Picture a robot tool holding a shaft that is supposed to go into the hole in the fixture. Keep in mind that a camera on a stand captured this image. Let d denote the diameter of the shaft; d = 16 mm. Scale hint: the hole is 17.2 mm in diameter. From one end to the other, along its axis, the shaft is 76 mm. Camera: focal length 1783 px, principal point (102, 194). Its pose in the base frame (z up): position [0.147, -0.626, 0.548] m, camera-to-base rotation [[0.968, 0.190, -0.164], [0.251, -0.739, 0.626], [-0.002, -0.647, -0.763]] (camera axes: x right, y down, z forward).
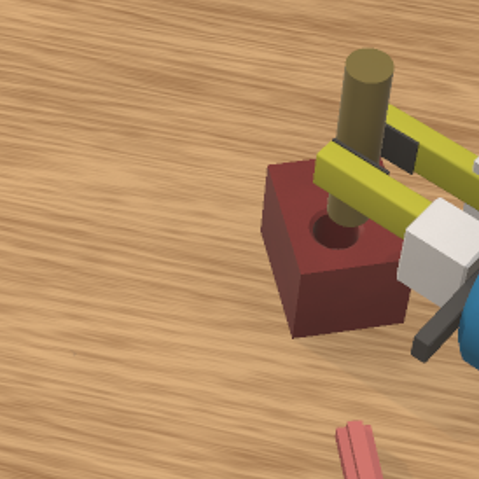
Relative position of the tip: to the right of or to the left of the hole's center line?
Right

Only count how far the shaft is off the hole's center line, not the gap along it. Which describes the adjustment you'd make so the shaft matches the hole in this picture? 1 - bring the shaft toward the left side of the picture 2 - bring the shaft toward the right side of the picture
1

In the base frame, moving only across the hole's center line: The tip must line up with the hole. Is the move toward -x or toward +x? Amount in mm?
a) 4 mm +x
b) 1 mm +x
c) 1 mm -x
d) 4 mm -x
d

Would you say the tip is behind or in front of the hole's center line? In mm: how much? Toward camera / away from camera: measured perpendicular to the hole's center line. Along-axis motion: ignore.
In front, 2 mm

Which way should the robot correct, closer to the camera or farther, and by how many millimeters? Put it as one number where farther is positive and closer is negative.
+2 mm

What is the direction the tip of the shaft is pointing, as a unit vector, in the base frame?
[0.01, 0.02, -1.00]

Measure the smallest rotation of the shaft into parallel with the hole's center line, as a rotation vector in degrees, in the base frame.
[-1, 1, 0]

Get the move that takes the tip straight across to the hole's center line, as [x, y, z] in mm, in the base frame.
[-3.5, 1.7, 0.0]

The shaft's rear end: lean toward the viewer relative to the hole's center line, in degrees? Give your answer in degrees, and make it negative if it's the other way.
1

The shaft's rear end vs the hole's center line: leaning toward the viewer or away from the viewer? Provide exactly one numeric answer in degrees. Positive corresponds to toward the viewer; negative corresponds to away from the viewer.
1
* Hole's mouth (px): (336, 228)
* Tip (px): (349, 209)
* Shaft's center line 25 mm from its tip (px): (355, 164)
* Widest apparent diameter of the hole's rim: 47 px
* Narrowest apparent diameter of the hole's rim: 36 px
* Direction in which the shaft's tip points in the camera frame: [0.02, 0.63, 0.77]
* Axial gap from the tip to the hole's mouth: 14 mm
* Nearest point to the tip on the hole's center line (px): (340, 204)
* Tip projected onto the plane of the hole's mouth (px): (345, 233)
